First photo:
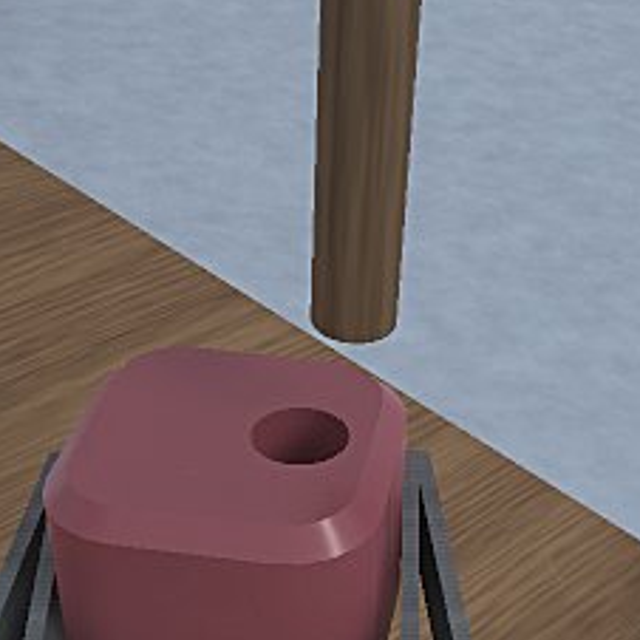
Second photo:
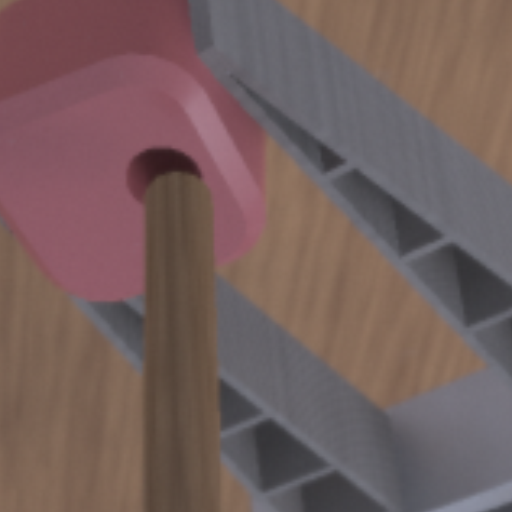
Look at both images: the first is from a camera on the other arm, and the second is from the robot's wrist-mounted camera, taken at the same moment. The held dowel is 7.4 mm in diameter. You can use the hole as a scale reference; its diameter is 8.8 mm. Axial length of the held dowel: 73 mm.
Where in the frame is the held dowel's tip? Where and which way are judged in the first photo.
(353, 319)

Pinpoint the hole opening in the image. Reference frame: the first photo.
(299, 435)

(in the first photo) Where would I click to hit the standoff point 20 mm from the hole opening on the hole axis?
(295, 227)

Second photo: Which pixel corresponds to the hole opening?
(164, 180)

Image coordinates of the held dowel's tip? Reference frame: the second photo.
(178, 201)

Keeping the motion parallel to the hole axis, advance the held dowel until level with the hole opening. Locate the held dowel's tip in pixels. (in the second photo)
(182, 143)

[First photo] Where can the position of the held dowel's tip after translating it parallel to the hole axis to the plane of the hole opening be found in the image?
(352, 418)

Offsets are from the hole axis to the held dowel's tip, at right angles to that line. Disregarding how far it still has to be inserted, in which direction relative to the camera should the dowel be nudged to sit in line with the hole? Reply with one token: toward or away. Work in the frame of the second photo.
away

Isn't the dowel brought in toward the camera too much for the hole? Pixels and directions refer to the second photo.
Yes

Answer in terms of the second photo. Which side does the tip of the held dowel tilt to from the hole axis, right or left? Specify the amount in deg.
3° left

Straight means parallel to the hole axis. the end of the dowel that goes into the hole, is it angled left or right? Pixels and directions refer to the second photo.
left

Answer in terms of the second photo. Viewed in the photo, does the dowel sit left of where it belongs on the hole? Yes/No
No

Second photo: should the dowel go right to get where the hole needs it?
no

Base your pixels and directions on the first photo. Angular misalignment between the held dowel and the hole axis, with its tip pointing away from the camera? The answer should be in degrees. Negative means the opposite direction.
2

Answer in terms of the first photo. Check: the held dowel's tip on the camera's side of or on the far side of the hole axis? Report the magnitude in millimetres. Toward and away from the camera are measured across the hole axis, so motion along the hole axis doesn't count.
2.7 mm to the far side

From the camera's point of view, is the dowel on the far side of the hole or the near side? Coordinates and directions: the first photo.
The far side
